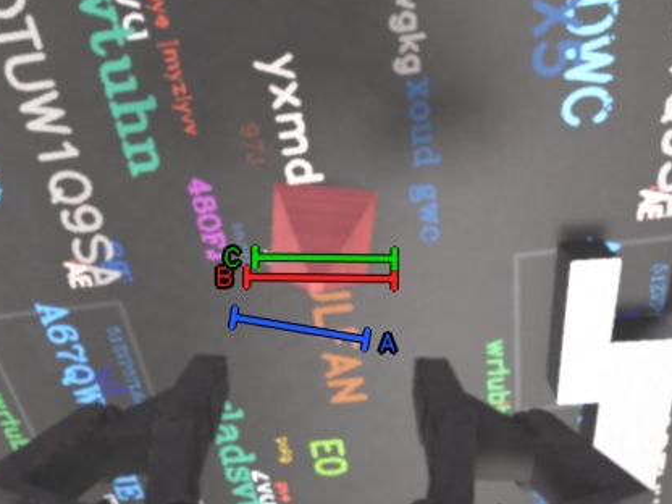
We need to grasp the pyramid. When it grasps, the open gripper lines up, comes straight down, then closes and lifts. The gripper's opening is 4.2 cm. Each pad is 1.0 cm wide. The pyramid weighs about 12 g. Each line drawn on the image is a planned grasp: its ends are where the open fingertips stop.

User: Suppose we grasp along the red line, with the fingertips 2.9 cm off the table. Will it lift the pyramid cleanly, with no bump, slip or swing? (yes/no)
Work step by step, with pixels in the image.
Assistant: Open fingertips: (246, 277) and (394, 278)
Way in: clear.
The fingers overlap it by 0.5 cm from their tips.
Width at the pads: 0.8 cm
Once gripped, the pads press on it about 25° from head-on.
Weight: about 12 g
Center of mass: (320, 246), 0.0 cm horizontally from the middle of where it's gripped
The pads can hold that.
Answer: yes
